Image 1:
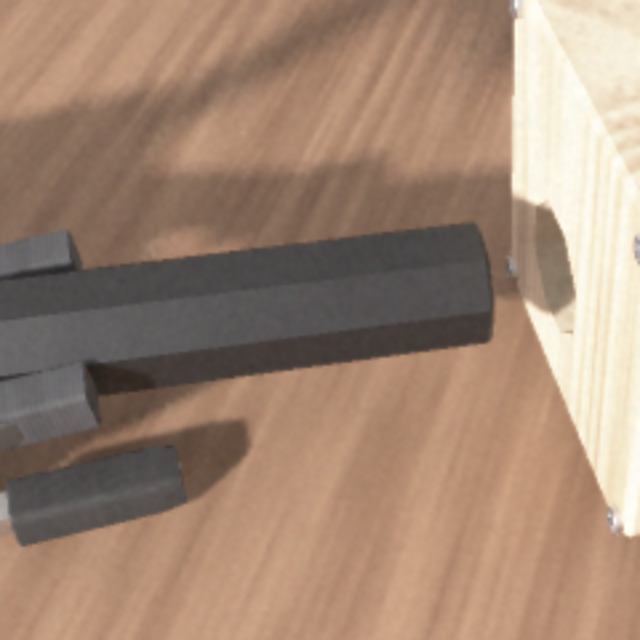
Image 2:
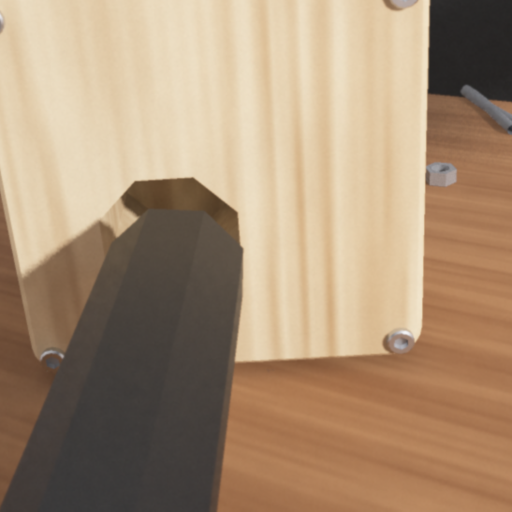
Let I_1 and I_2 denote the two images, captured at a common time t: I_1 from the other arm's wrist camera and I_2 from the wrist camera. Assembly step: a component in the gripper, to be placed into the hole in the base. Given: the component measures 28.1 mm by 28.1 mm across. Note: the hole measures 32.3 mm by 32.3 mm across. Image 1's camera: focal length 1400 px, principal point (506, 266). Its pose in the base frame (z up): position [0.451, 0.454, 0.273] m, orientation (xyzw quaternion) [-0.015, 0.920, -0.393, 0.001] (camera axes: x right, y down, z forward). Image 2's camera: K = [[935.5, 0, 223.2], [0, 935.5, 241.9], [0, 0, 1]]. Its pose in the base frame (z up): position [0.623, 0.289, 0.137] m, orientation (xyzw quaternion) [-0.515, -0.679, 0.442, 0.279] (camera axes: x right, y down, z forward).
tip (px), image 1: (482, 281)
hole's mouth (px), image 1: (554, 268)
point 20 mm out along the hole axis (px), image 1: (474, 283)
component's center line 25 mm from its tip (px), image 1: (377, 294)
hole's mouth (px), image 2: (171, 242)
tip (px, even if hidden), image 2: (178, 267)
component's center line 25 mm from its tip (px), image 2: (162, 327)
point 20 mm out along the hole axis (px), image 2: (165, 284)
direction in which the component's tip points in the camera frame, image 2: [0.08, -0.44, 0.90]
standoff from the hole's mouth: 18.8 mm
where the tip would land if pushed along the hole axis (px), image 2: (183, 228)
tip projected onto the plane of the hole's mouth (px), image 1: (558, 266)

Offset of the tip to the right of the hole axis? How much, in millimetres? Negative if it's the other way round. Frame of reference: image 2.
2.3

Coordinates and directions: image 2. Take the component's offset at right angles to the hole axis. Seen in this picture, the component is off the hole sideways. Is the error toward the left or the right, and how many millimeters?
Toward the right, 2.3 mm

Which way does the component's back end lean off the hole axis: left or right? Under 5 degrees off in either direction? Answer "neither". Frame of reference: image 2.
neither

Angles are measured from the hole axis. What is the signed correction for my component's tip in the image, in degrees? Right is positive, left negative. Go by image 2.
-4°

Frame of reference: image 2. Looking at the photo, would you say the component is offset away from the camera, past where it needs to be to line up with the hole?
No

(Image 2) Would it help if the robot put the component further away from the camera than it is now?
Yes

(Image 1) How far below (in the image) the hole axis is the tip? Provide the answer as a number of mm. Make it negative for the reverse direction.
-0.2
